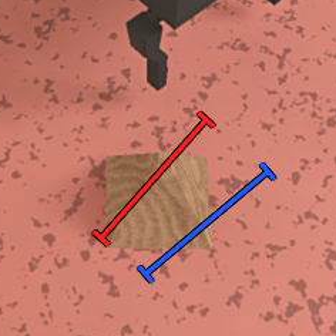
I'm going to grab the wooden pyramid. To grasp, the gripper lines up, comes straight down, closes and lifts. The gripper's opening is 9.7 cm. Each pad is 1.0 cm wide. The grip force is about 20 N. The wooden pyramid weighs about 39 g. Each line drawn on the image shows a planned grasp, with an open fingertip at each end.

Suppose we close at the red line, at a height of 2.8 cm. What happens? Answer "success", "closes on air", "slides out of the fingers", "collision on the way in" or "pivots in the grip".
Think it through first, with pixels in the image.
Open fingertips: (101, 238) and (206, 119)
Way in: clear.
The fingers overlap it by 2.2 cm from their tips.
They meet a corner or a slope.
That's too steep for friction to hold.
Answer: slides out of the fingers
